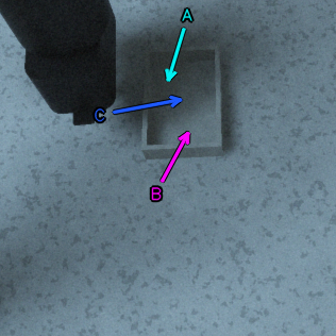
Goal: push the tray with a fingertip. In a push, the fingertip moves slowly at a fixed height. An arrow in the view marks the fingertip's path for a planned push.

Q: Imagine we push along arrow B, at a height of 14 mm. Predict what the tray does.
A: It slides, and turns counterclockwise by about 10° (seen from above).
